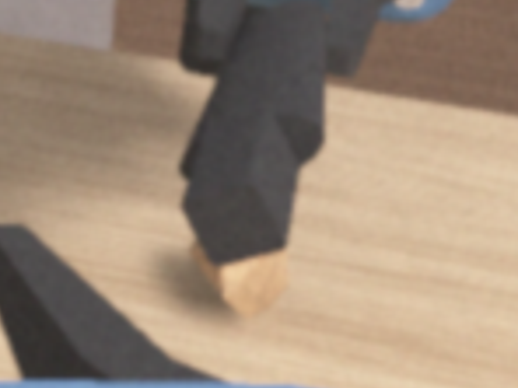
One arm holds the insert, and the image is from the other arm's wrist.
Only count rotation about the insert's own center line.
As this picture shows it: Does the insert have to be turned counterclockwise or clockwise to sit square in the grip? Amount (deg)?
Clockwise, 30°
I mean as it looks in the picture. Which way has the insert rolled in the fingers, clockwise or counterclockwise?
Counterclockwise
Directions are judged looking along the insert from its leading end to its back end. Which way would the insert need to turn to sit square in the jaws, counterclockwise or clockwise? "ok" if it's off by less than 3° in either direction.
Clockwise
